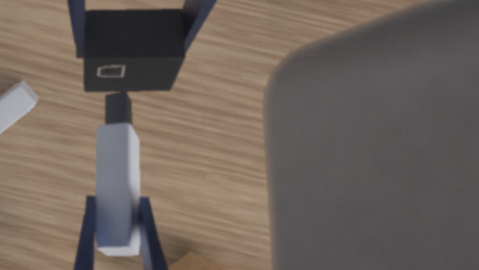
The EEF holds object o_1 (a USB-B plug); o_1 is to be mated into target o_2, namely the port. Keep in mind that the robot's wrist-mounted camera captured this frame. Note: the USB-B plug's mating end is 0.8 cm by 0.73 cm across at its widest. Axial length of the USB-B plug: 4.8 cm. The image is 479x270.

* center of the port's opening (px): [111, 71]
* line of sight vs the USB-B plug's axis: 64°

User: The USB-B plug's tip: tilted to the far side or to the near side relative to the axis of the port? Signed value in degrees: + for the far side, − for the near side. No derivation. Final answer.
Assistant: 5
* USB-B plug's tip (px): [118, 97]

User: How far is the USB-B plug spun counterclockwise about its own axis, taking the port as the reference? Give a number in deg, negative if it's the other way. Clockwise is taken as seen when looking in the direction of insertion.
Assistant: 17

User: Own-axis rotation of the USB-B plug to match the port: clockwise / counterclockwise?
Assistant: clockwise
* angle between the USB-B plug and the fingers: 48°
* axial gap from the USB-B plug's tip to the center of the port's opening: 10 mm

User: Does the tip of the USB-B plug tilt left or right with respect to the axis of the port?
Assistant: right

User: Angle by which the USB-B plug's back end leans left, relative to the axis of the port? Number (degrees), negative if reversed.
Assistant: 3
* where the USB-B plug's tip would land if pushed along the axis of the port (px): [116, 67]

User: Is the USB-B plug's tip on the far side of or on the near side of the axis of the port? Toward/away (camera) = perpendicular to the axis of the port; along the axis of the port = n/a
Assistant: near side
